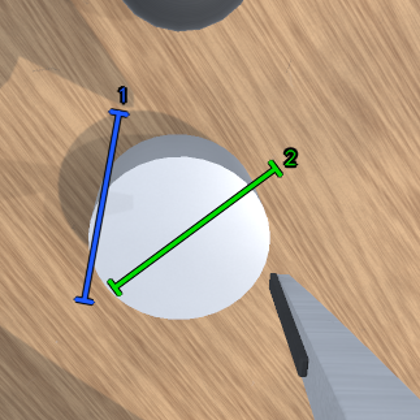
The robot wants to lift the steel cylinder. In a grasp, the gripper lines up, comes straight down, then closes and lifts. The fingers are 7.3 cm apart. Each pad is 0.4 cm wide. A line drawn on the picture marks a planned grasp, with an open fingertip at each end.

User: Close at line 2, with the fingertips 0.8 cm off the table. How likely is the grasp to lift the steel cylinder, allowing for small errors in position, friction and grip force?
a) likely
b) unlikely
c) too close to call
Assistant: a
